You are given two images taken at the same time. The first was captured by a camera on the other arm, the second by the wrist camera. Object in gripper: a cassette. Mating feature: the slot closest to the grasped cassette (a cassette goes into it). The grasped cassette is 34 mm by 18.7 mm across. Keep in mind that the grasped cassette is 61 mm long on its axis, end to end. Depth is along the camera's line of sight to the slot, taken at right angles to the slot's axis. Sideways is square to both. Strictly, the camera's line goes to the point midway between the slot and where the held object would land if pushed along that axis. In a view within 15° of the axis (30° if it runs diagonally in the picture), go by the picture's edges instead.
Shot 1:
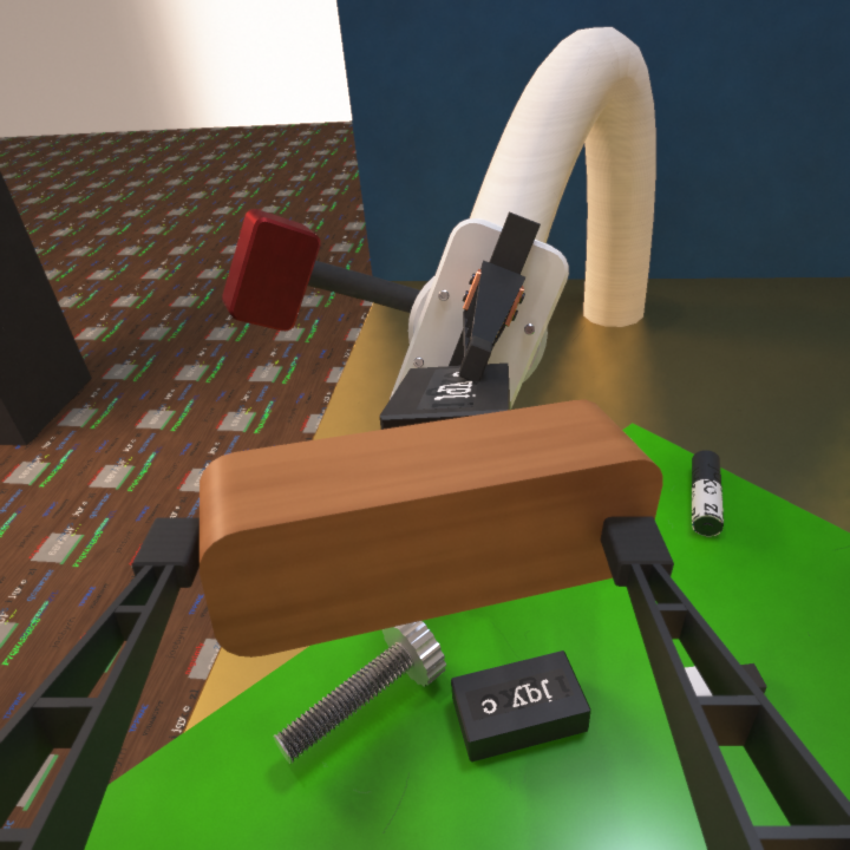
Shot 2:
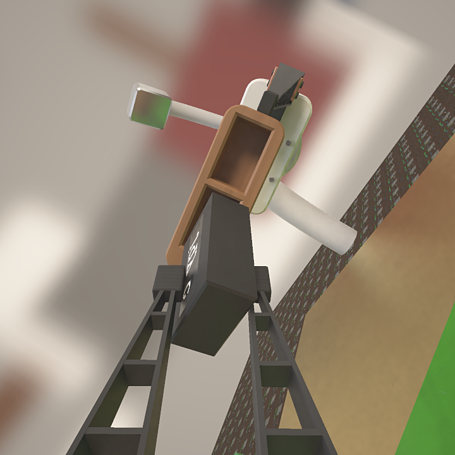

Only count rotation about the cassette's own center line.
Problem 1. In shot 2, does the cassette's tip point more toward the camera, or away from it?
away
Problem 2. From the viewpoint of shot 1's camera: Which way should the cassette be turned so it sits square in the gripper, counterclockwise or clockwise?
clockwise
